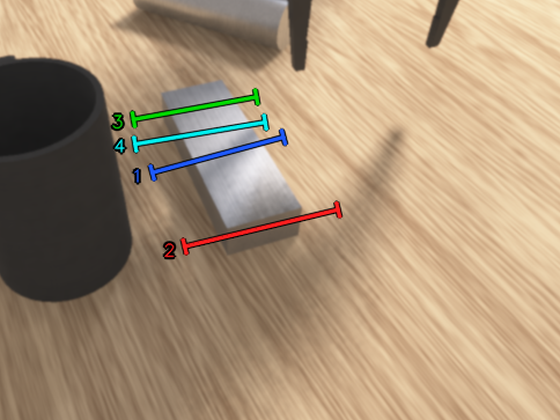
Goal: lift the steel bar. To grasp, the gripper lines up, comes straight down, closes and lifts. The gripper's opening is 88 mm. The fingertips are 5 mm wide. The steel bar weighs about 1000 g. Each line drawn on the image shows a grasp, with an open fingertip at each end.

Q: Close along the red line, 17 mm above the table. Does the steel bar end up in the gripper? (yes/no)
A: no
